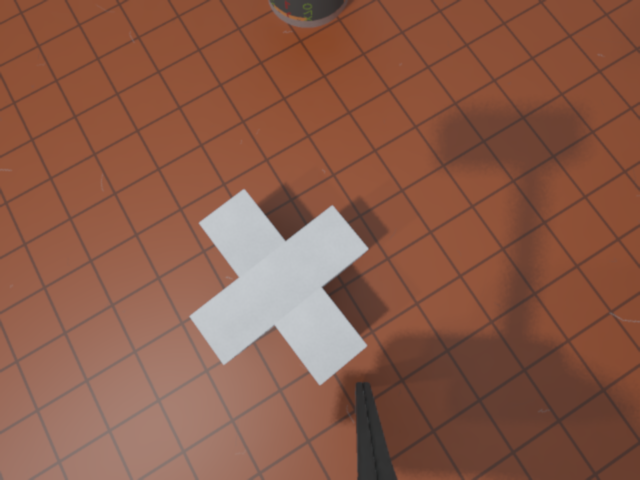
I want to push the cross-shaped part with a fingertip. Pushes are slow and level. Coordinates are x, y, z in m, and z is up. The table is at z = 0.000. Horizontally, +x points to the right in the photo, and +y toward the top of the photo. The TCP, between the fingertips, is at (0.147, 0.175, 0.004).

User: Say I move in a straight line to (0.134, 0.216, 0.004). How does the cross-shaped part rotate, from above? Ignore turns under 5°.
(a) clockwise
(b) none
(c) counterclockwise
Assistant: c
